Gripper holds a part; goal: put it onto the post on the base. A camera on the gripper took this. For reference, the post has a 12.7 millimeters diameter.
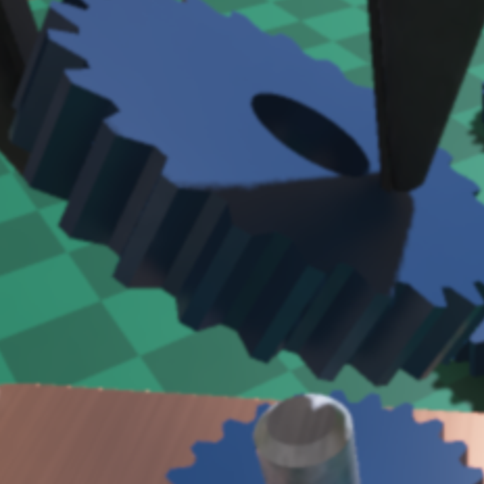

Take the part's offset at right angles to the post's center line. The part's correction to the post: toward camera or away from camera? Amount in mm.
Toward camera, 2.4 mm.
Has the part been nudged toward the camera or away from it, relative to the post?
Away from it
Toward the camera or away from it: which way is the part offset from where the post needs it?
Away
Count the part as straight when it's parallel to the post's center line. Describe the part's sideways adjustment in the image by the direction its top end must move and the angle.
Left, 35°
